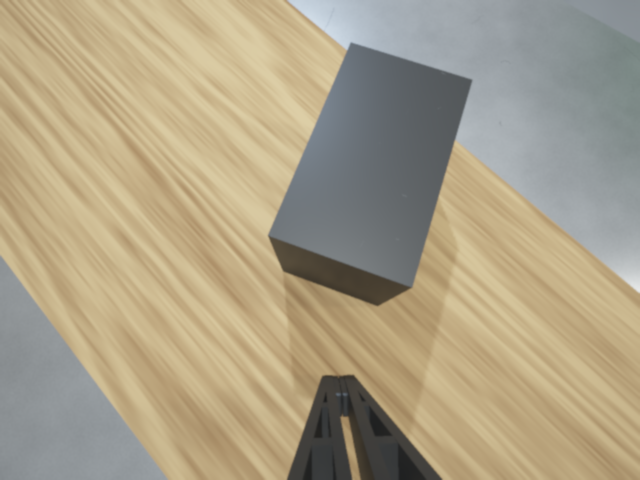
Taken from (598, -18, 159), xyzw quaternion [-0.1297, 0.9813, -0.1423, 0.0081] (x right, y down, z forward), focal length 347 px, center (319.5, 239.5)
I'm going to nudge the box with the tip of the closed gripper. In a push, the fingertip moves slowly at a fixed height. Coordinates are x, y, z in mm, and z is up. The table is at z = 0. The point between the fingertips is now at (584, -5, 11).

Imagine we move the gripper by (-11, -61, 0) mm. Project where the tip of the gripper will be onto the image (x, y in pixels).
(396, 249)

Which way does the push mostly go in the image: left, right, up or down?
up

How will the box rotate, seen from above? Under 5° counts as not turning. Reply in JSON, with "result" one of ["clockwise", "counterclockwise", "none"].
{"result": "counterclockwise"}

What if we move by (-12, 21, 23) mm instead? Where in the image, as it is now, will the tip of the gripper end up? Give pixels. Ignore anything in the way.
(364, 475)
